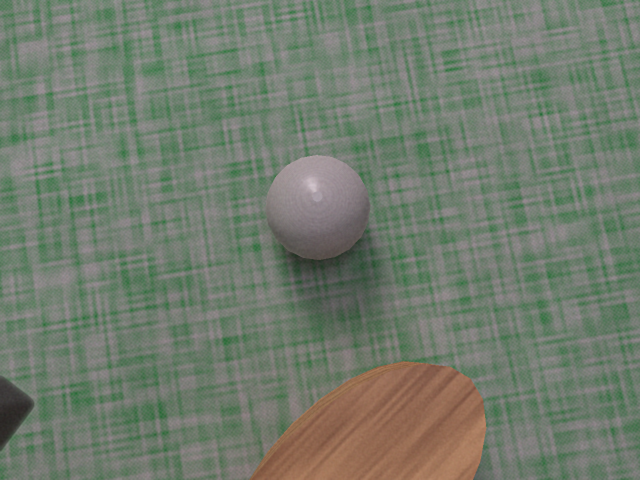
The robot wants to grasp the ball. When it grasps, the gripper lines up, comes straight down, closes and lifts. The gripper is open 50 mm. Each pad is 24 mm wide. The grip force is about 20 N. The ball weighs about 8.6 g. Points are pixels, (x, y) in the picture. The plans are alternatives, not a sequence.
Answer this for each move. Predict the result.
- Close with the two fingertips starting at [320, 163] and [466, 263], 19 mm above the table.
A finger hits the ball on the way in.
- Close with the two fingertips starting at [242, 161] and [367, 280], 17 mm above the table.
It's held firmly, and lifts cleanly.
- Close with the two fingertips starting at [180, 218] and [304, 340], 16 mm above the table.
The fingers miss it, and close on air.
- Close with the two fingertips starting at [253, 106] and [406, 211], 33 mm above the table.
The fingers miss it, and close on air.
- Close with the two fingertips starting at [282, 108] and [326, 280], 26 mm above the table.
It slips out of the fingers as they lift.
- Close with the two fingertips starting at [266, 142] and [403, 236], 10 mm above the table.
It's held firmly, and lifts cleanly.
